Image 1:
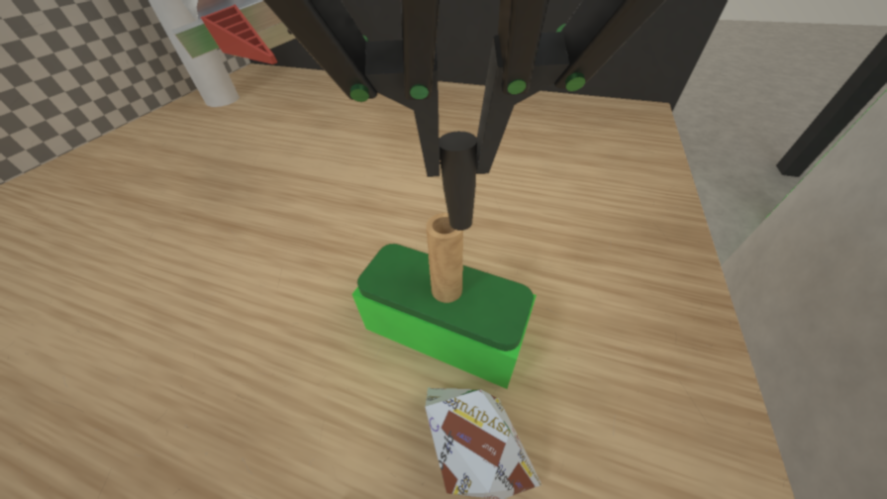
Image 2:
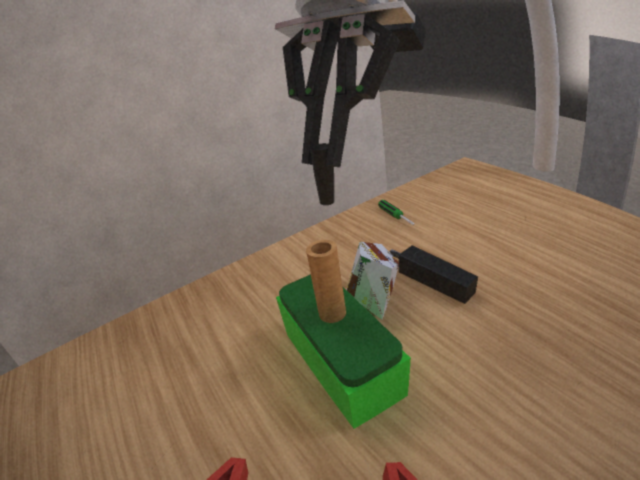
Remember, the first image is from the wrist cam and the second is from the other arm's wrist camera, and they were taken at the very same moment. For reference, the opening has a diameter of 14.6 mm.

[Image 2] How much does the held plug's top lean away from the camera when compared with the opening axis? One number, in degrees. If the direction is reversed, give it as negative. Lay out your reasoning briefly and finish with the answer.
If it were straight, the held plug would be seen about 65° from end-on
It's seen about 63° from end-on
Its top leans 65 - 63 = 2° nearer to the camera, so its tip points further from the camera
Answer: -2
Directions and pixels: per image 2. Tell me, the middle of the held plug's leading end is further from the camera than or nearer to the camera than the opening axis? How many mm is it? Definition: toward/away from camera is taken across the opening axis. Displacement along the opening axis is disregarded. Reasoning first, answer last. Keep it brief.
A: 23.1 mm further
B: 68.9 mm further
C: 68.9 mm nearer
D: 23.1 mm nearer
Image 2: tip at (327, 202), opening at (321, 247)
Image 1: tip at (461, 222), opening at (444, 225)
Let g be the gap along the axis, d the offset away from image 2's camera, and s the offset to the right in image 2
s ≈ 9.2 mm
In image 2 it looks 31.9 mm out along the axis: 0.84 g + 0.54 d - 0.01 s = 31.9
In image 1 it looks 0.9 mm out along the axis: 0.73 g - 0.52 d - 0.44 s = 0.9
Solving: g = 23.2 mm, d = 23.1 mm
Answer: A
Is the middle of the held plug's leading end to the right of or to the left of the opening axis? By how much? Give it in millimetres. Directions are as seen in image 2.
Right, 9.2 mm
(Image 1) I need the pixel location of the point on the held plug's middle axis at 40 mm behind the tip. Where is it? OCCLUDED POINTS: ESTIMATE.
(457, 145)
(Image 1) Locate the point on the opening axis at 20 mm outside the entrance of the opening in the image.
(443, 197)
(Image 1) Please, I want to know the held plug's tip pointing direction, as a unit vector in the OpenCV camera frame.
[0.08, 0.68, 0.73]
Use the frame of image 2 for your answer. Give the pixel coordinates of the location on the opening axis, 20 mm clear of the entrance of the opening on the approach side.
(317, 223)
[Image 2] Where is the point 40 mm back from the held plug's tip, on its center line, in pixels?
(321, 149)
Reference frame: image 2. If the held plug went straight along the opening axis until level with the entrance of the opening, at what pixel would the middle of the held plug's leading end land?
(331, 229)
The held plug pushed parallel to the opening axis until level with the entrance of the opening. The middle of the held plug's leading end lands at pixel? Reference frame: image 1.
(460, 255)
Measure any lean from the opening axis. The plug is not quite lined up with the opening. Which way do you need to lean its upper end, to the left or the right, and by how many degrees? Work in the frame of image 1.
To the right, 3°
